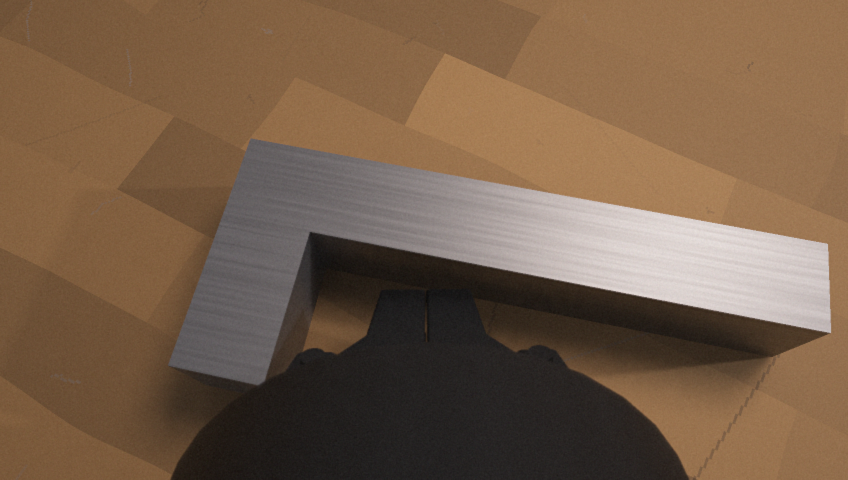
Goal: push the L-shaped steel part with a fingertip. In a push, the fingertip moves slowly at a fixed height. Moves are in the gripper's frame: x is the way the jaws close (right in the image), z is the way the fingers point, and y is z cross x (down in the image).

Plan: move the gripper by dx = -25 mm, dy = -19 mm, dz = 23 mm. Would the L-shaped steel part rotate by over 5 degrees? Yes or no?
Yes

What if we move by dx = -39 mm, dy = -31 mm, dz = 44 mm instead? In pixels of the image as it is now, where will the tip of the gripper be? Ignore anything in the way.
(274, 138)

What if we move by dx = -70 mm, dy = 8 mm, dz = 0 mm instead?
(124, 361)
